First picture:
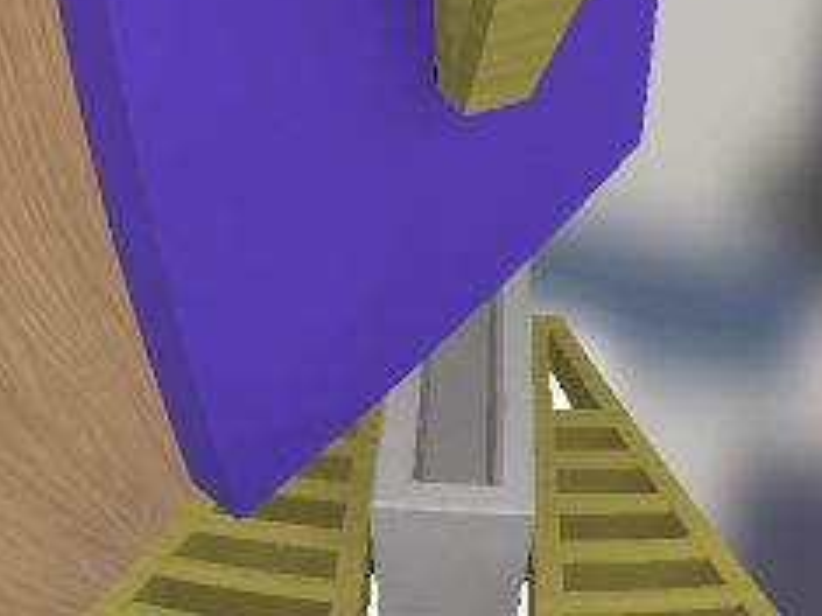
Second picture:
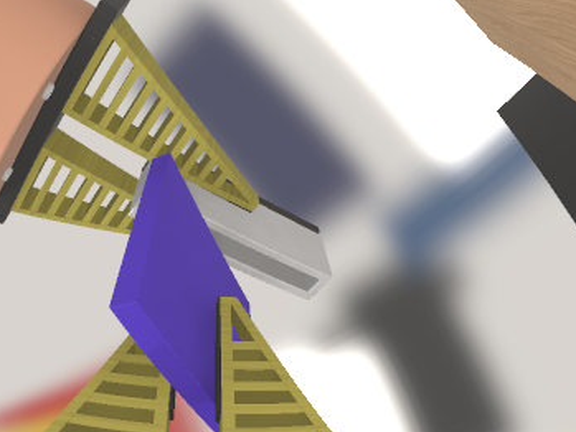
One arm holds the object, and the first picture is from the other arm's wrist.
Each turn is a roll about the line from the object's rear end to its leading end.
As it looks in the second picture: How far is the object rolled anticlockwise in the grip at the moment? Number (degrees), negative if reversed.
25

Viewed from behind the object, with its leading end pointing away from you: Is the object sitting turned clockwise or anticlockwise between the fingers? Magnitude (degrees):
25° anticlockwise

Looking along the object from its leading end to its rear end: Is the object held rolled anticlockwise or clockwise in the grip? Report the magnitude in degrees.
25° clockwise

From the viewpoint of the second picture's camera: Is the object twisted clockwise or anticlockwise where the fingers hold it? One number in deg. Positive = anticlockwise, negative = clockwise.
25
